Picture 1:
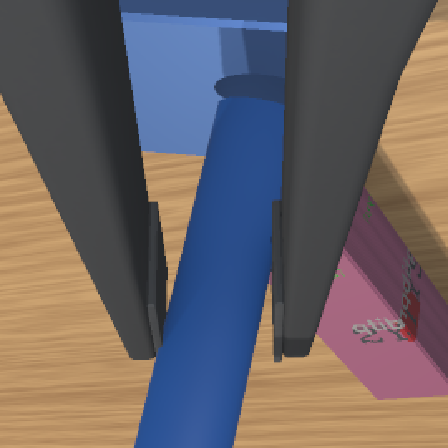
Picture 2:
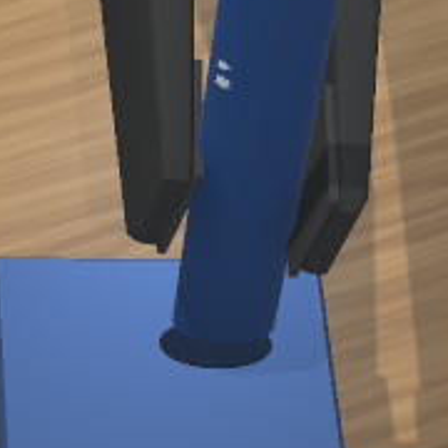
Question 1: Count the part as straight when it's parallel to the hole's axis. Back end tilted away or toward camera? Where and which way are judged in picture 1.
away
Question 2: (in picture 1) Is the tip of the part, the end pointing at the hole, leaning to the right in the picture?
Yes
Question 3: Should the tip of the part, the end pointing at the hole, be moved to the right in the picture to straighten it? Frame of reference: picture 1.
No
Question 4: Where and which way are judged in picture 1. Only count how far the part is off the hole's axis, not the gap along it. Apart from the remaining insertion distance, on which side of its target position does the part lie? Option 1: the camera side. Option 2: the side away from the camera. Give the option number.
1
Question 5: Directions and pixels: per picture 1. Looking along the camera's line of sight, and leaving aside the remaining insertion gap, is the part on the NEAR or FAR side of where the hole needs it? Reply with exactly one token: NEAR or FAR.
NEAR
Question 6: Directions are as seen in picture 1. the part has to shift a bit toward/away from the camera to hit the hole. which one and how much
away, 1 mm
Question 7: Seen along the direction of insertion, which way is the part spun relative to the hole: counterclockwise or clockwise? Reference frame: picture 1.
It's spun clockwise.
